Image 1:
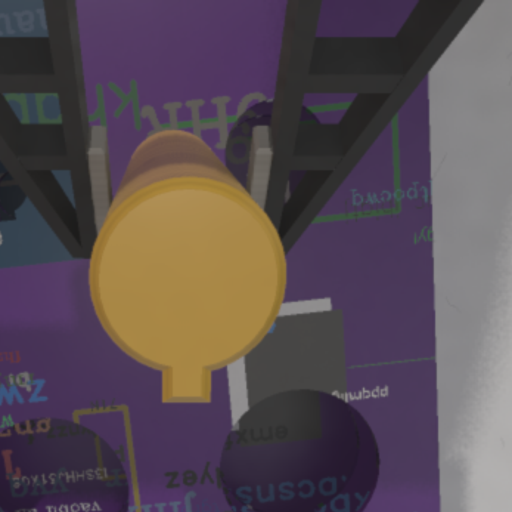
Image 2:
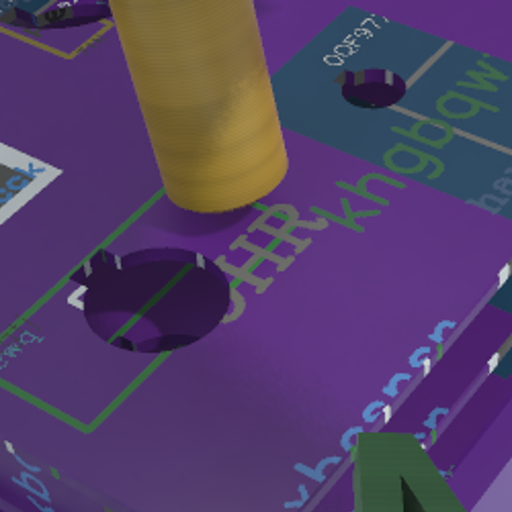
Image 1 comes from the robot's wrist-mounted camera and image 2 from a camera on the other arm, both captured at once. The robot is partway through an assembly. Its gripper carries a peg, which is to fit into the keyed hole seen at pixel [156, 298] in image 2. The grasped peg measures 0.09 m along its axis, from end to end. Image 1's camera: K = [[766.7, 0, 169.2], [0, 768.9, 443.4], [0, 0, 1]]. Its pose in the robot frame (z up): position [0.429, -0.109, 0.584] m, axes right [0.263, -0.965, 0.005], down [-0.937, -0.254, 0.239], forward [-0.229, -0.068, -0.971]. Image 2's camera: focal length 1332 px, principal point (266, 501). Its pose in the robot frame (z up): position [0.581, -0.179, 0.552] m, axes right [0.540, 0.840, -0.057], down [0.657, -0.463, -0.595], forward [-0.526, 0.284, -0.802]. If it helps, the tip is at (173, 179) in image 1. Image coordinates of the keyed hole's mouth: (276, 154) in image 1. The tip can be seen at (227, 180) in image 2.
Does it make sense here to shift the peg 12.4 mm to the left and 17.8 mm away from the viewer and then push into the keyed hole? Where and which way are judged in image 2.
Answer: Not yet. That move goes the wrong way. Swing the peg's rear end 7° to the right and 8° toward the viewer, pivoting on its tip. Roll it 6° anticlockwise, as seen from its rear end. Move the peg 12.4 mm to the left and 17.8 mm toward the viewer. Then slide it straight in.
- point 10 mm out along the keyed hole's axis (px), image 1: (284, 147)
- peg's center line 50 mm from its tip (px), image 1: (178, 218)
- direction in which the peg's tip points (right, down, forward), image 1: [-0.01, -0.42, 0.91]
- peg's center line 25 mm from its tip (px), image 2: (186, 22)
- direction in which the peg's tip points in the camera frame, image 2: [0.20, 0.68, 0.71]
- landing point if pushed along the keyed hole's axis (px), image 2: (230, 204)
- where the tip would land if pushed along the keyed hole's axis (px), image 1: (173, 182)
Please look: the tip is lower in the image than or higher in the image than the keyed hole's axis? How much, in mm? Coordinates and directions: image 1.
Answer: lower, 5.3 mm
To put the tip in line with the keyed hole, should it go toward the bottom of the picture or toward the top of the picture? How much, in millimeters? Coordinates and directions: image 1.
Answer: up, 5.3 mm
